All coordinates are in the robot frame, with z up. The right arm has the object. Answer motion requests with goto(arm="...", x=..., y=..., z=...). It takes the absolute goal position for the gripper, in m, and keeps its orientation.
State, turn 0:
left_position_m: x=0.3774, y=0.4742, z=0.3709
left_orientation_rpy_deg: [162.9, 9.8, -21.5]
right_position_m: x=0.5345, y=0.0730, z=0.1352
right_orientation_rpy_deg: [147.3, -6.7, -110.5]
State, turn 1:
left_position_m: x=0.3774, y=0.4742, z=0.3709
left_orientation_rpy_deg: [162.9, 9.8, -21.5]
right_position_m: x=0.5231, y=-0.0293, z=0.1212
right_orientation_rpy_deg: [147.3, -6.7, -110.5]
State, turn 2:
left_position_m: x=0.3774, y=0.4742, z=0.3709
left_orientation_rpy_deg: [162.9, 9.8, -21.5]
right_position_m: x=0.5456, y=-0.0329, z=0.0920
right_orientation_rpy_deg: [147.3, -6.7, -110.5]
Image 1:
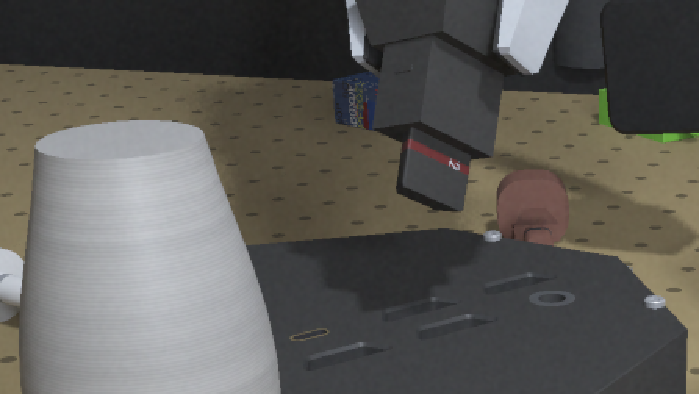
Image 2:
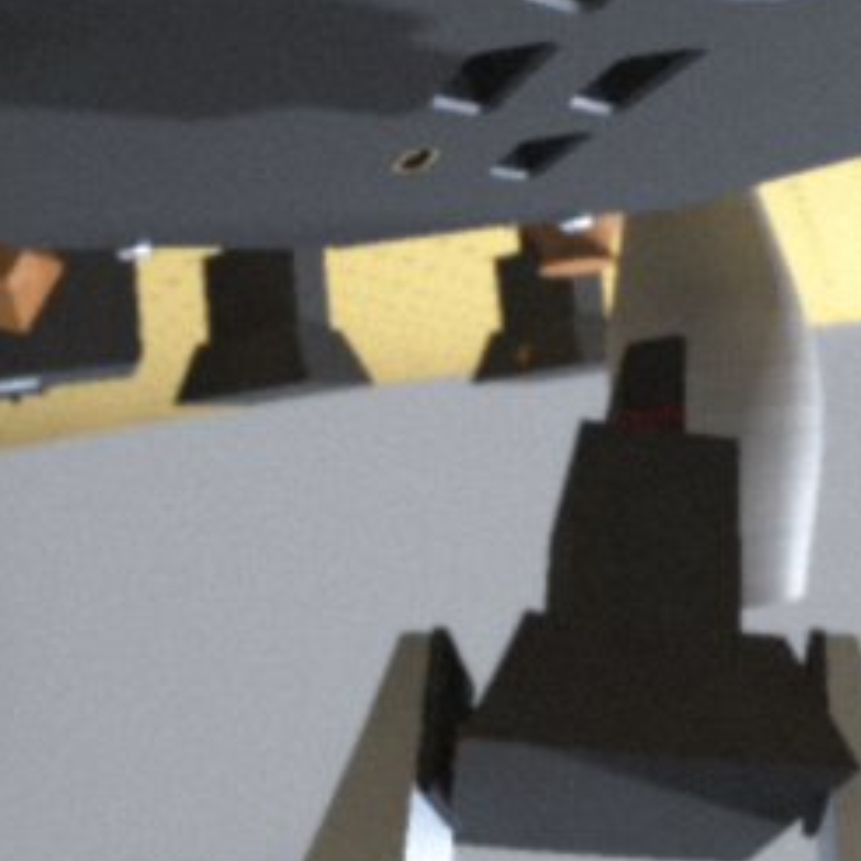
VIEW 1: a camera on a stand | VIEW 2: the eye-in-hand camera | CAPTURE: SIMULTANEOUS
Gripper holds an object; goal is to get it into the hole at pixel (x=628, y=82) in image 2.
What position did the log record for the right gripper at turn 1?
x=0.5231, y=-0.0293, z=0.1212

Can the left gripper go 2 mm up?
goto(arm="left", x=0.3774, y=0.4742, z=0.3729)

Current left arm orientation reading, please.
[162.9, 9.8, -21.5]
